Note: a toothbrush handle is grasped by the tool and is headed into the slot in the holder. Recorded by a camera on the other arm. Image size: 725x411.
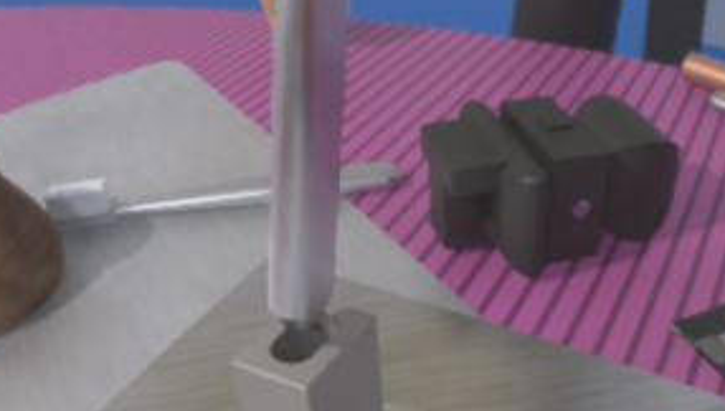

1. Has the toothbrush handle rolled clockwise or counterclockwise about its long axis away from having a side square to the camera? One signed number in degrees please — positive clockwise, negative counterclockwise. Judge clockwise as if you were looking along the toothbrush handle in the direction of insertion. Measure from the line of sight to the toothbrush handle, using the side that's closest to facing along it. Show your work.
Across its leading end, its midline runs from x=291, y=316 to x=312, y=324
Square to the camera, that would run from x=288, y=319 to x=314, y=320
So it's rolled about 34° clockwise
Answer: +34

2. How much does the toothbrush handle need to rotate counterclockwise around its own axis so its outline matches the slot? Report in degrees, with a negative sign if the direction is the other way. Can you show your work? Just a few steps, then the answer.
Across its leading end, its midline runs from x=291, y=316 to x=312, y=324
Matched to the slot, that would run from x=291, y=316 to x=312, y=324
So it's rolled about 0°
Answer: 0

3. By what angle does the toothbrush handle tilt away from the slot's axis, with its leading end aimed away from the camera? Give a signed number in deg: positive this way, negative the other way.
-5

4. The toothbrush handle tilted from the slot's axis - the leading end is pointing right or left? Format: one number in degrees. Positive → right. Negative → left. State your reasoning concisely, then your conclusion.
Leading end at x=301, y=320
50 mm back along its center line: x=312, y=20
If it were straight, that would be at x=262, y=32
The difference has a component of 51.4 px right
At about 7.29 px/mm, that's 51.4 / 7.29 = 7.1 mm
Its back end leans asin(7.1 / 50) = 8° that way, so its leading end points left
Answer: -8

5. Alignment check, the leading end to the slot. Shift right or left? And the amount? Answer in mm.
Right, 0.1 mm

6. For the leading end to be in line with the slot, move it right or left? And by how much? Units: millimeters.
Right, 0.1 mm

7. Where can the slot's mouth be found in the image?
x=304, y=336

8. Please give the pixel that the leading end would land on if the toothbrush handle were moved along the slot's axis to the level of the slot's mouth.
x=304, y=336

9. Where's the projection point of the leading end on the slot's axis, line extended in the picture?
x=302, y=320
